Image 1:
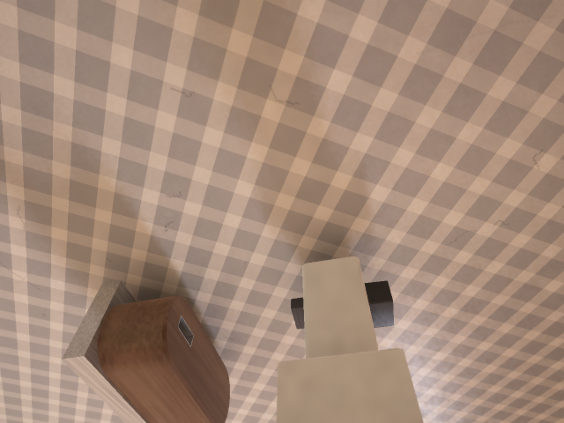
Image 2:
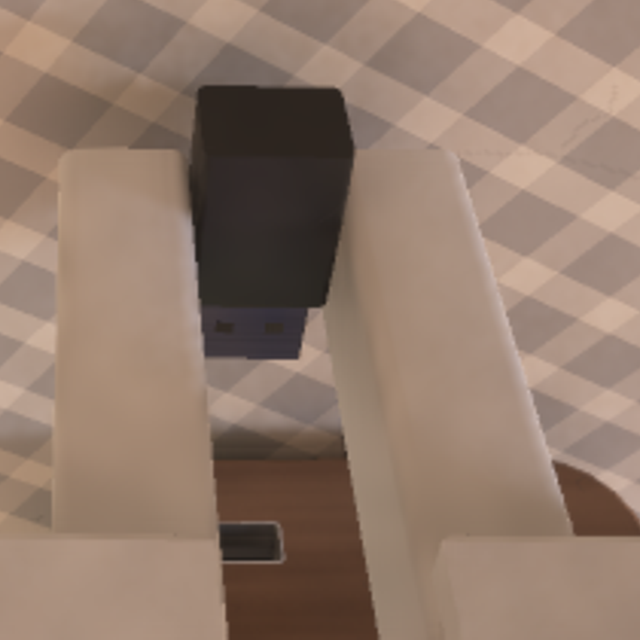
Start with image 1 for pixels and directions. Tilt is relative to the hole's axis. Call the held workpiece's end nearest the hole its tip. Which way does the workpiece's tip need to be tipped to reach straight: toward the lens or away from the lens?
Away from the lens, by 2°.
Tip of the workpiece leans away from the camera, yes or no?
No
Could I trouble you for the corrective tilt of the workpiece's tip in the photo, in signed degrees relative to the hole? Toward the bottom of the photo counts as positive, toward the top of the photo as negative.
+2°
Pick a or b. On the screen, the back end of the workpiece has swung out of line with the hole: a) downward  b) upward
a
